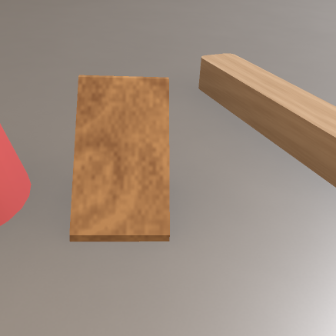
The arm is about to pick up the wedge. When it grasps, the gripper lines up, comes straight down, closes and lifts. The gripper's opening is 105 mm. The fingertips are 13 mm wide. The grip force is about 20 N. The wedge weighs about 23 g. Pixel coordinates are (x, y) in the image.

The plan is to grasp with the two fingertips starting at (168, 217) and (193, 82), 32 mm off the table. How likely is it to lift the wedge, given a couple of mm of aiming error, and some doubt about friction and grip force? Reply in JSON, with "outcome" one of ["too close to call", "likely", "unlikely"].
{"outcome": "unlikely"}
